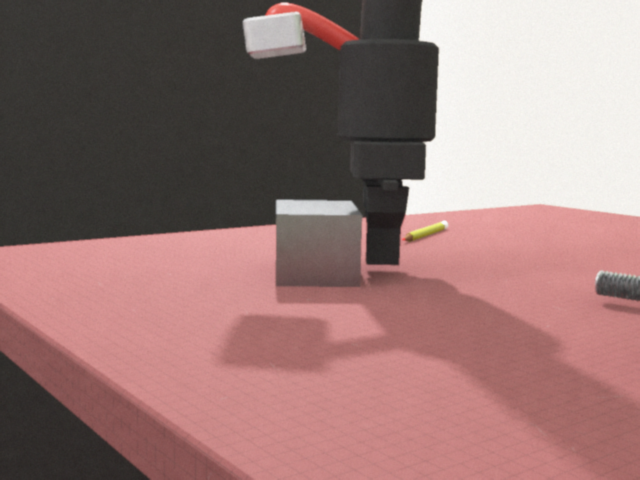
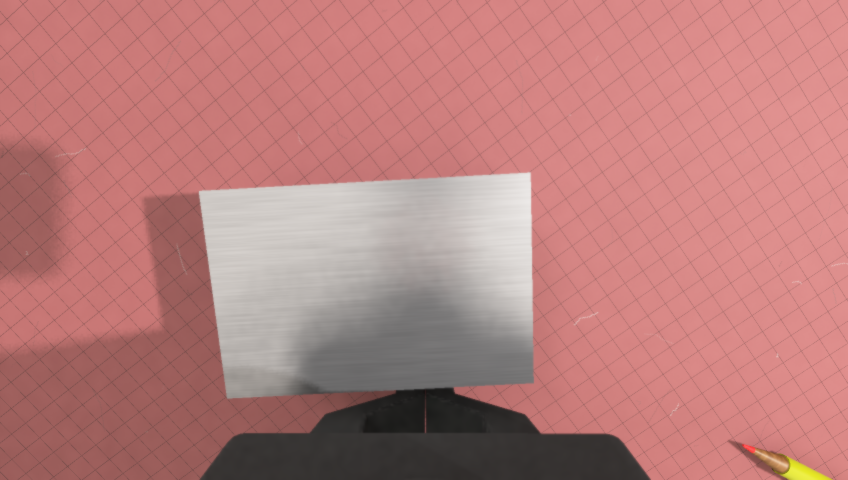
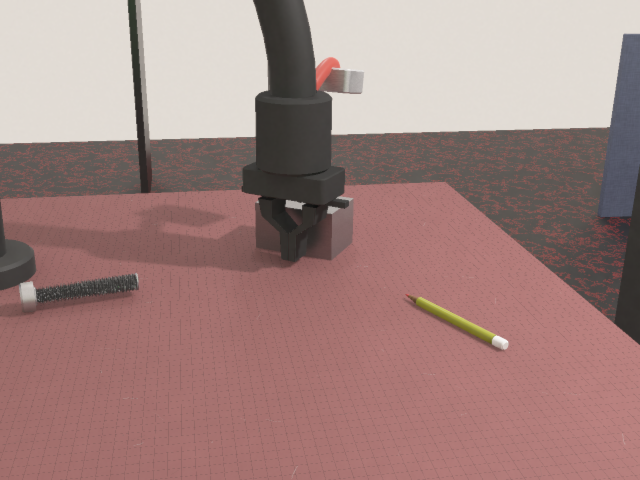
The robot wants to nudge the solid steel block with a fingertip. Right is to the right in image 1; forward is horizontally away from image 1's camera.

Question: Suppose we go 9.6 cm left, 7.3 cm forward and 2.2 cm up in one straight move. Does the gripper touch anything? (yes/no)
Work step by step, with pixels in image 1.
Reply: Path of the gripper's tip: (382, 263) to (257, 217)
Height above the table: 0.6 cm to 2.9 cm
After 0.9 cm, a finger hits the solid steel block at (357, 209).
Answer: yes
